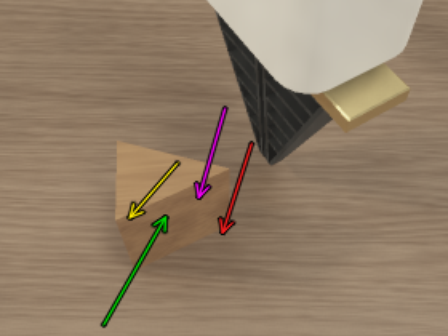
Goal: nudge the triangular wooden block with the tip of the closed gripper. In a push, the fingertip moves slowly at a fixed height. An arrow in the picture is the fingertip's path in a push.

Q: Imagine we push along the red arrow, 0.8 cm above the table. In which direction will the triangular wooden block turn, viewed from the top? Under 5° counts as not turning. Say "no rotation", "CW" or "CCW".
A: CW

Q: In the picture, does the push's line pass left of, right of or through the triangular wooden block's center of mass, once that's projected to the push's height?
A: Right of it

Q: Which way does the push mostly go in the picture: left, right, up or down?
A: down
